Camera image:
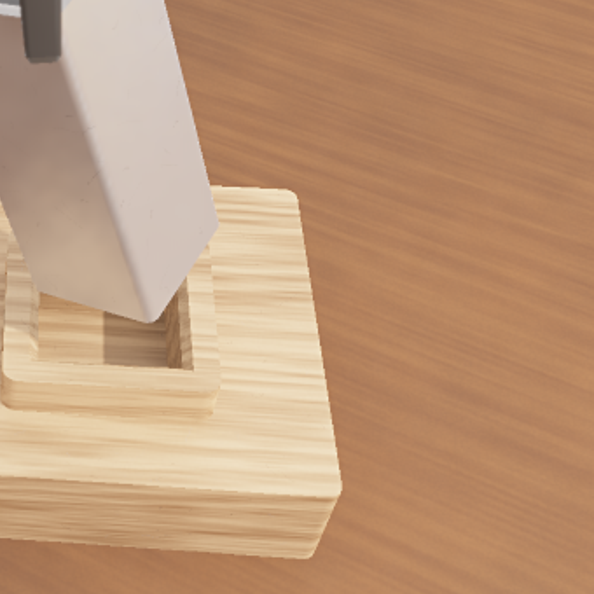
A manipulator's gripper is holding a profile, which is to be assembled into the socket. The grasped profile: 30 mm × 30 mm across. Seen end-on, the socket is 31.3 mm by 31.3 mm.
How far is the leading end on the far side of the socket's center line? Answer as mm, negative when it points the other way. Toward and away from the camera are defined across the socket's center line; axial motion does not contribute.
-2
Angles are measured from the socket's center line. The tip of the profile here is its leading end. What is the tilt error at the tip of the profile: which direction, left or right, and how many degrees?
Right, 19°
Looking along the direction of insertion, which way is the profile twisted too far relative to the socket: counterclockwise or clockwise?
clockwise
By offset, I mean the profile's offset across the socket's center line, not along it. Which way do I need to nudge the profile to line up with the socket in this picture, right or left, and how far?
Left, 2 mm
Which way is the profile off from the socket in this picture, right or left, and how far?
Right, 2 mm
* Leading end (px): (126, 255)
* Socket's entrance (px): (109, 305)
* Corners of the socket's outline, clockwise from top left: (40, 251), (176, 258), (183, 363), (38, 354)
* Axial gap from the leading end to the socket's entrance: 18 mm
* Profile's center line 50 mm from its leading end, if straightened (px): (158, 66)
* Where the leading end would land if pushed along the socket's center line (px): (116, 311)
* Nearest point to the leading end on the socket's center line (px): (118, 249)
